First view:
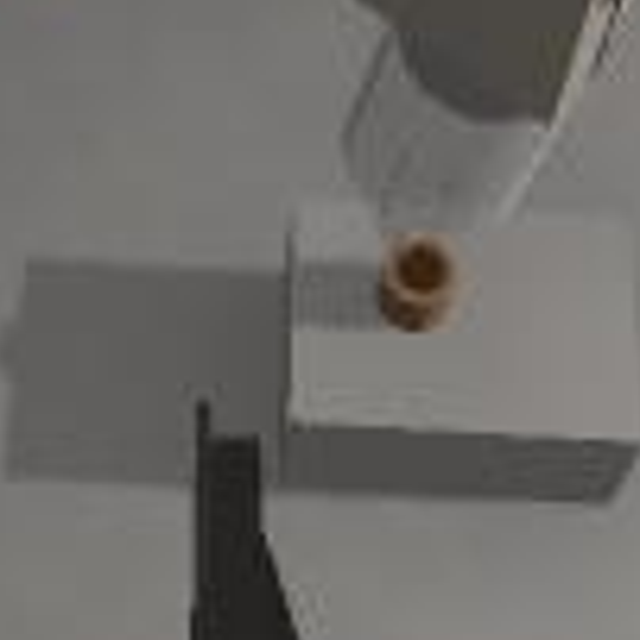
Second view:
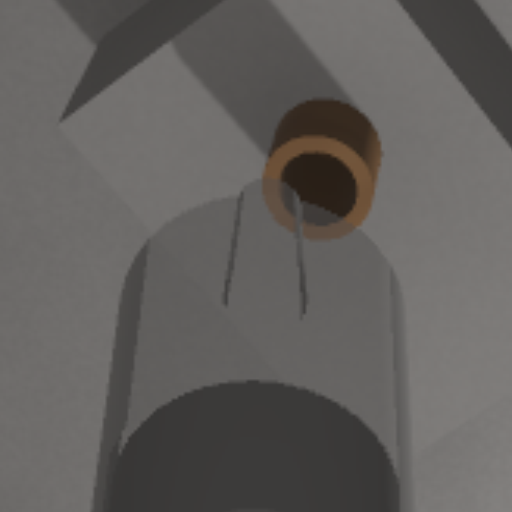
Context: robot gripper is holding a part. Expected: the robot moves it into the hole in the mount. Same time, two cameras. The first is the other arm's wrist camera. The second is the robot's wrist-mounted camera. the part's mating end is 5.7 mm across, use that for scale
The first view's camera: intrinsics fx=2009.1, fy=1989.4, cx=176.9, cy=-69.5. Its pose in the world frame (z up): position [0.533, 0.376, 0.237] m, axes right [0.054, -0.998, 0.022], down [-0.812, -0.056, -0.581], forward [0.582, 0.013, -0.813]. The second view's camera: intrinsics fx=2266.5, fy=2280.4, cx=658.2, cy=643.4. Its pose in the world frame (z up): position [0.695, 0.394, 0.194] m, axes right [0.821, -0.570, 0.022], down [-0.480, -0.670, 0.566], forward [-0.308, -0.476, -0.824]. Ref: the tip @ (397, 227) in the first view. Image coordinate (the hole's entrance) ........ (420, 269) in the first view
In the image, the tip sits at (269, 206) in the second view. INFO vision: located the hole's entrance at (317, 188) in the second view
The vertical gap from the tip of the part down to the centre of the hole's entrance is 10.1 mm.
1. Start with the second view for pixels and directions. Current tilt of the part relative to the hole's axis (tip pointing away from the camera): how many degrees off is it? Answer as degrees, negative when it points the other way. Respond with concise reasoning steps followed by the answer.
If it were straight, the part would be seen about 25° from end-on
It's seen about 28° from end-on
Its rear end leans 28 - 25 = 3° farther from the camera, so its tip points closer to the camera
Answer: -3
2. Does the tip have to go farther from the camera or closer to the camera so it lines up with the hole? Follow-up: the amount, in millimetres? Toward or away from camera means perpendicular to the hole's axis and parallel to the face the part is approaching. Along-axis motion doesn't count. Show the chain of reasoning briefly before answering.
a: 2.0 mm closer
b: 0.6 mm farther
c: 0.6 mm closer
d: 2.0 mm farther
The second view: tip at (269, 206), hole at (317, 188)
The first view: tip at (397, 227), hole at (420, 269)
Let g be the gap along the axis, d the offset away from the second view's camera, and s the offset to the right in the second view
s ≈ -3.1 mm
In the second view it looks 2.2 mm out along the axis: 0.41 g + 0.91 d + 0.02 s = 2.2
In the first view it looks 3.6 mm out along the axis: 0.46 g - 0.56 d + 0.69 s = 3.6
Solving: g = 10.0 mm, d = -2.0 mm
Answer: d
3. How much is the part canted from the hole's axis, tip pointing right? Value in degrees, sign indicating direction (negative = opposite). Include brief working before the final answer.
Tip at (269, 206)
30 mm back along its center line: (259, 436)
If it were straight, that would be at (211, 403)
The difference has a component of 55.0 px right
At about 16.25 px/mm, that's 55.0 / 16.25 = 3.4 mm
Its rear end leans asin(3.4 / 30) = 7° that way, so its tip points left
Answer: -7
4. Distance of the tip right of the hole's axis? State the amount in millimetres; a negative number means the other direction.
-3.1
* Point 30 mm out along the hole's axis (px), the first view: (455, 140)
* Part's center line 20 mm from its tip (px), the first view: (442, 136)
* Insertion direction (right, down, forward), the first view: [-0.02, 0.58, 0.81]
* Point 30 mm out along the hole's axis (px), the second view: (272, 370)
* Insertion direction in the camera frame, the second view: [-0.02, -0.57, 0.82]
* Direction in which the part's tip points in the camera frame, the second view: [-0.11, -0.63, 0.77]
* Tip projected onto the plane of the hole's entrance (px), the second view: (284, 152)
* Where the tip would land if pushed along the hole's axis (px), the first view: (387, 268)
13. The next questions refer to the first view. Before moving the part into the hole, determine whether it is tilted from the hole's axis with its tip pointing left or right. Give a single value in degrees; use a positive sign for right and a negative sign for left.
-6
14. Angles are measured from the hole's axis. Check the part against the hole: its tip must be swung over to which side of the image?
Right
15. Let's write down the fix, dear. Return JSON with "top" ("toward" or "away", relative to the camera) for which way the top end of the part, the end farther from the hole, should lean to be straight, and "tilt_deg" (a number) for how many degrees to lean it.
{"top": "toward", "tilt_deg": 3}
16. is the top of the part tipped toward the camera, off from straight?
no
